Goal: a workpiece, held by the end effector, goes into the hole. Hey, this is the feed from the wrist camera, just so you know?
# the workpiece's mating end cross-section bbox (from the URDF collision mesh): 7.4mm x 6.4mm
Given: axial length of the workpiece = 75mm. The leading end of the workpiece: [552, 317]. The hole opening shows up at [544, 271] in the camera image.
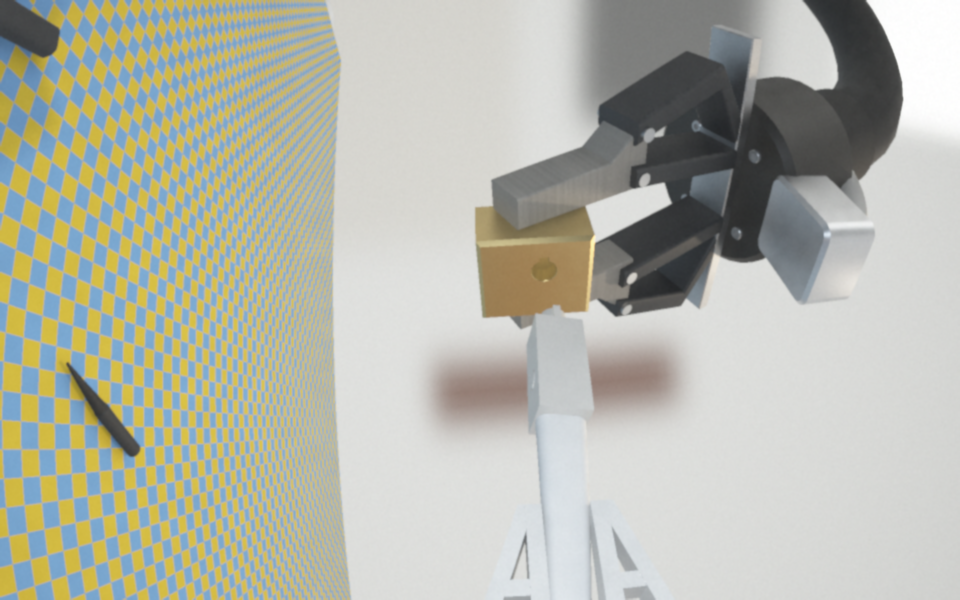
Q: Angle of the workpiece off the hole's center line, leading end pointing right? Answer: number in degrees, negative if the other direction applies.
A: 3

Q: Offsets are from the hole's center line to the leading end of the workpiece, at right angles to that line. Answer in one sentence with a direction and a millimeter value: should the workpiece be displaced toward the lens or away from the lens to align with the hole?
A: It should be displaced 3.6 mm away from the lens.

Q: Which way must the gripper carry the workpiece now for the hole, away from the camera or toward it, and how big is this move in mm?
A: Away from the camera, 3.6 mm.

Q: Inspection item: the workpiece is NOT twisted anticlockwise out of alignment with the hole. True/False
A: True

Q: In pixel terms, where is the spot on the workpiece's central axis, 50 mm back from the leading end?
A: [565, 505]

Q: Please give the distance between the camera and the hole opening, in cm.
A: 14.8 cm

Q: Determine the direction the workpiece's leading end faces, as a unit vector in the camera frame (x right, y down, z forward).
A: [0.04, -0.67, 0.74]

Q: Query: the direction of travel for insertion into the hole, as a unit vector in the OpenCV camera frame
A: [-0.01, -0.67, 0.75]

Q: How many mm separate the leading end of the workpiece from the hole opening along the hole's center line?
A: 22.4 mm

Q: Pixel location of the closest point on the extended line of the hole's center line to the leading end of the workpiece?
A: [553, 327]

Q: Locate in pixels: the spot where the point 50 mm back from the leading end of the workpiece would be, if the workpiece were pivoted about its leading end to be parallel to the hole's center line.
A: [580, 504]

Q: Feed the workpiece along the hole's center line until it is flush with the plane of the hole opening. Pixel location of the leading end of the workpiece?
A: [543, 261]
